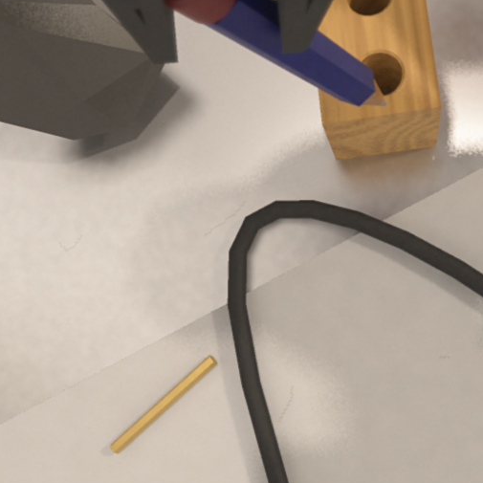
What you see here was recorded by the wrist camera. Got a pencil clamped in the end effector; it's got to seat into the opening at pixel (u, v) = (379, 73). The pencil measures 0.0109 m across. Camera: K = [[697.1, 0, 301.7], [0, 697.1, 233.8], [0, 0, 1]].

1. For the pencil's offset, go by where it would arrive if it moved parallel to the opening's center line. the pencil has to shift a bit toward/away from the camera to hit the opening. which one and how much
away, 12.0 mm
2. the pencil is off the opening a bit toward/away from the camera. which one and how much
toward, 12.0 mm
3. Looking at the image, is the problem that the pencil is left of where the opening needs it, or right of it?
It's right of it.
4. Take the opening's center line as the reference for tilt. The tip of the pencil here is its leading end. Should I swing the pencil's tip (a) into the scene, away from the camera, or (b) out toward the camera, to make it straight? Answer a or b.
b
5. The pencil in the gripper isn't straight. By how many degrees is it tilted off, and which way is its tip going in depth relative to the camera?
4°, tip away from the camera
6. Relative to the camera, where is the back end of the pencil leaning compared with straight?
Toward the camera
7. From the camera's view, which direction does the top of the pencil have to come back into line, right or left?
Right
